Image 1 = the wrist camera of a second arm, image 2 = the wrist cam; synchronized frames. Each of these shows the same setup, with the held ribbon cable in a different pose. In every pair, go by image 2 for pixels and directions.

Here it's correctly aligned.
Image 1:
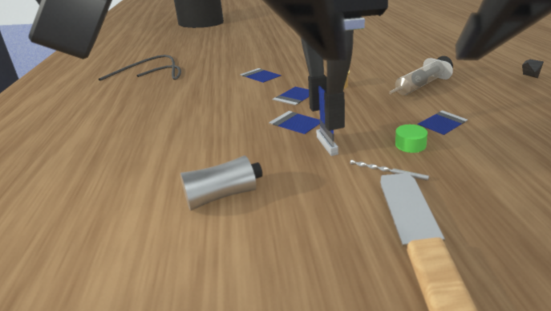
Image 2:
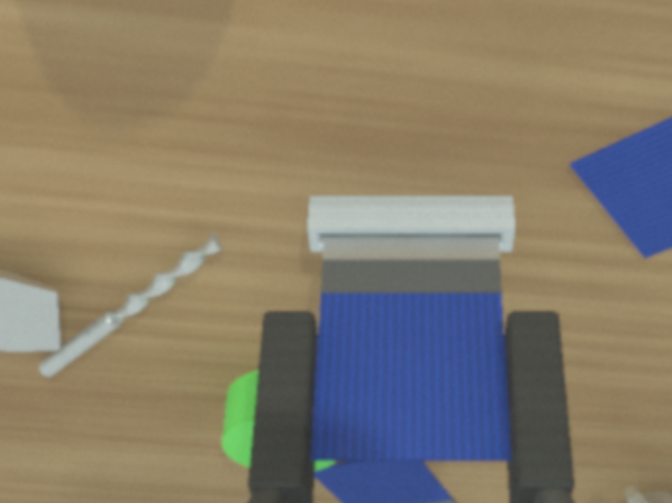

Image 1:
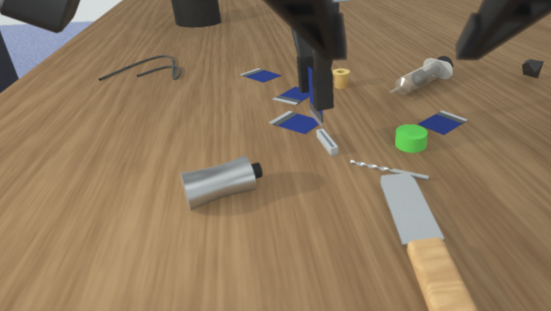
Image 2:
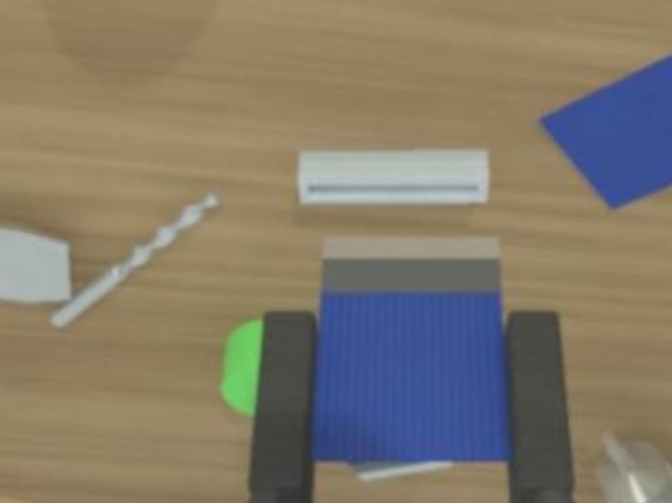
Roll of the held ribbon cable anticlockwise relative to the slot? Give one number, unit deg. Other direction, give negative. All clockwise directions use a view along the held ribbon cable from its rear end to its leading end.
0
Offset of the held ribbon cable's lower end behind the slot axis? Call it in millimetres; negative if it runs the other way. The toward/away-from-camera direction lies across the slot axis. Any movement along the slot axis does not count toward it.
-6.6
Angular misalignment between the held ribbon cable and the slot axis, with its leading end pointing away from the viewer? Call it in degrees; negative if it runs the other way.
0
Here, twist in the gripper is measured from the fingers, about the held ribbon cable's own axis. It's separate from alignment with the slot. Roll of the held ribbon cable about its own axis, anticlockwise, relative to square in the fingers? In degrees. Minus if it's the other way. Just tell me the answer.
0

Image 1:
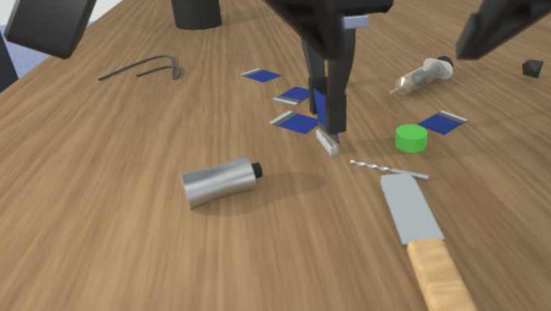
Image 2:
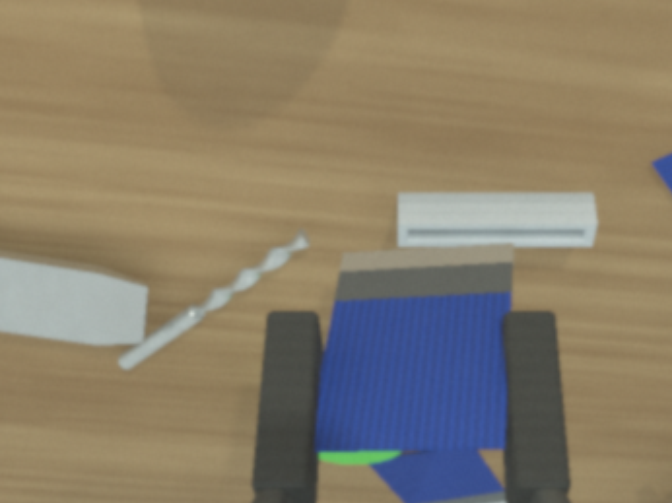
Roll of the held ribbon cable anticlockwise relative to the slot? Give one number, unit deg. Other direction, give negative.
10
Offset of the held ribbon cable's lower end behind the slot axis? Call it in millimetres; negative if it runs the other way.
-2.8
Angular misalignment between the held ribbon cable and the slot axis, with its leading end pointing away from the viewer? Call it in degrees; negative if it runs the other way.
8
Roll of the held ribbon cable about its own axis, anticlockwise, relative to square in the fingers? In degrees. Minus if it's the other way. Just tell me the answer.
10

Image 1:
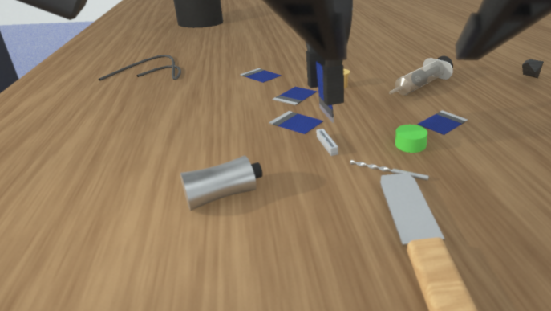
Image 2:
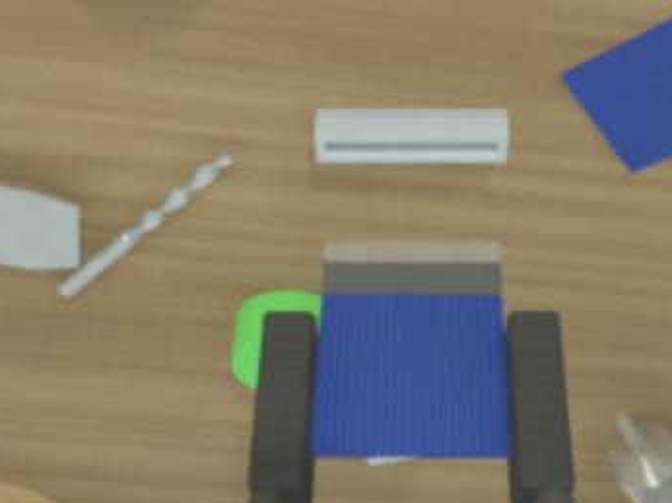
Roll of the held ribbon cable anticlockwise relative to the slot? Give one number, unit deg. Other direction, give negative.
0
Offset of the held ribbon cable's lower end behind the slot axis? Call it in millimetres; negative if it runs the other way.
0.3
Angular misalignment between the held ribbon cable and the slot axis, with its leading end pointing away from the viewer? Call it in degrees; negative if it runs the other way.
3
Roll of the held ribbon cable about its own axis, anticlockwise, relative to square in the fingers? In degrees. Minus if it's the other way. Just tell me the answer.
0
